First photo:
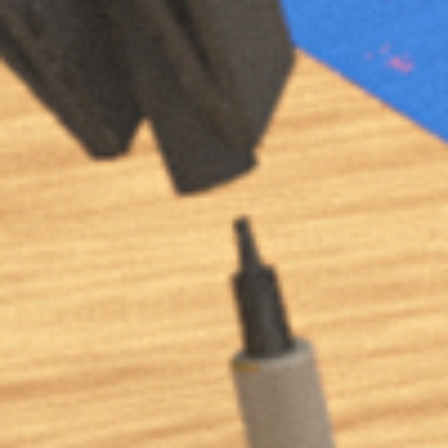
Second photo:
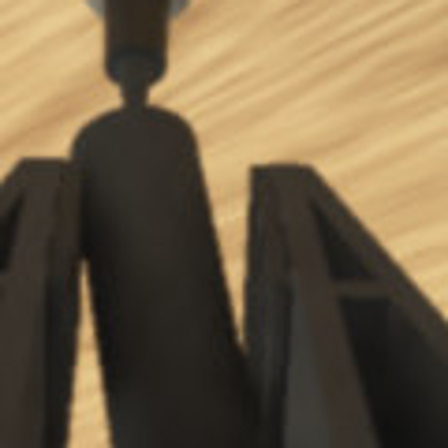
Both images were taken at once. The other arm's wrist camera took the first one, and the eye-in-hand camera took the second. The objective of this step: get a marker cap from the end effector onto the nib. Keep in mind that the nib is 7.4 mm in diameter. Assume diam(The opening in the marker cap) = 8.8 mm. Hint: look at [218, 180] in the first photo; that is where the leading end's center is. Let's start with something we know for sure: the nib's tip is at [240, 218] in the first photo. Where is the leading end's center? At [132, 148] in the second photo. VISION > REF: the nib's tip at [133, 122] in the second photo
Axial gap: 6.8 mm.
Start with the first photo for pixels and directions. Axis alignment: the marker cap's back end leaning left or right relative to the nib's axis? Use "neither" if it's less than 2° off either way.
left
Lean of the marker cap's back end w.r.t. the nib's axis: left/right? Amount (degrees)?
left, 7.7°
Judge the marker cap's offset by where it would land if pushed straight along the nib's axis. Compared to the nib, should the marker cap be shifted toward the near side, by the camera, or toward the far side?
Toward the far side, 3.0 mm.
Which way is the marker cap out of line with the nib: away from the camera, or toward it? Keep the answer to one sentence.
It is out of line toward the camera.
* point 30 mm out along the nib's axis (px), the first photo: [192, 8]
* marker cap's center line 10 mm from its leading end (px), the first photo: [192, 112]
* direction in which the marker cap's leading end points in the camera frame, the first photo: [0.37, 0.90, 0.21]
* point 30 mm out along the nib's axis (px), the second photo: [126, 368]
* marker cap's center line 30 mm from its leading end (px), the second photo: [179, 406]
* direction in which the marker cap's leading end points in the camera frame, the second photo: [-0.14, -0.73, 0.67]
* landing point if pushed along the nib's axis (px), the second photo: [134, 98]
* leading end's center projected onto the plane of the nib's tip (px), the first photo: [228, 227]
